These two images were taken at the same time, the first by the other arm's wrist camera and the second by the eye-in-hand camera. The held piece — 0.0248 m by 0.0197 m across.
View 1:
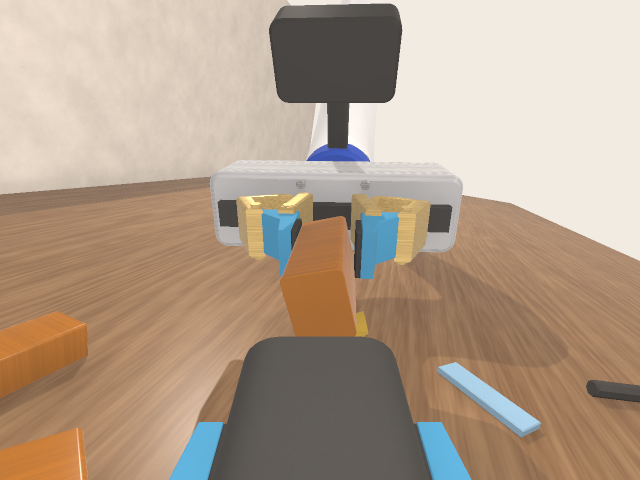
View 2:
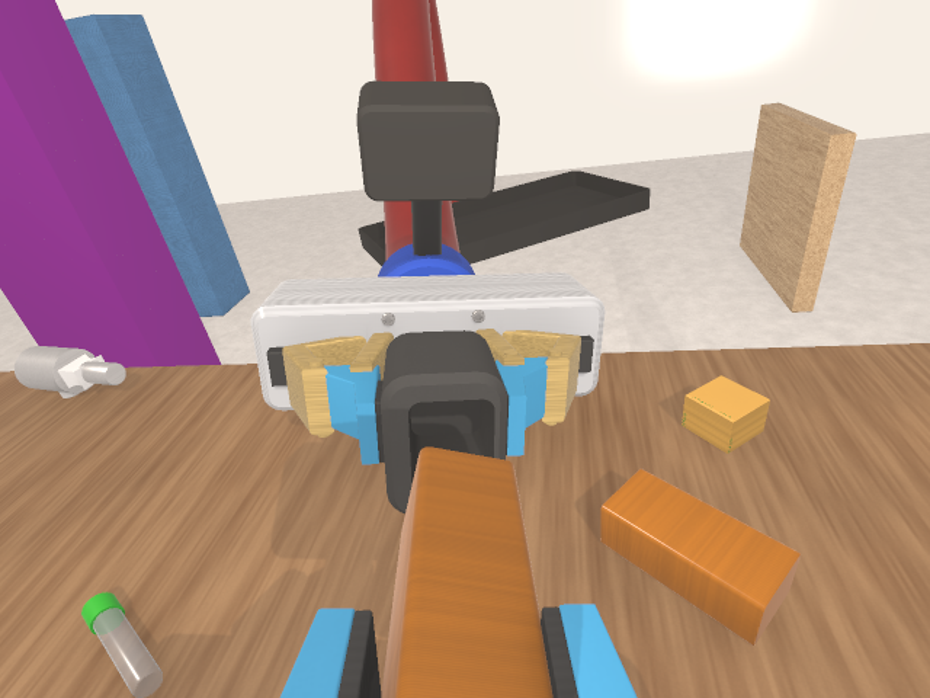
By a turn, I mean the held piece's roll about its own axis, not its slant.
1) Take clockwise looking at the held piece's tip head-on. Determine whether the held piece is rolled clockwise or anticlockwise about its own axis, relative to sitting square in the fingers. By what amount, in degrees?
13° anticlockwise
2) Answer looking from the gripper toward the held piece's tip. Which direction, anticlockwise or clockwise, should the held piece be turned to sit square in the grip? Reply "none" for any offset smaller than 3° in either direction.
anticlockwise
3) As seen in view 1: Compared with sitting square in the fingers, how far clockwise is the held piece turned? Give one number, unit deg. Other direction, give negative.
-13
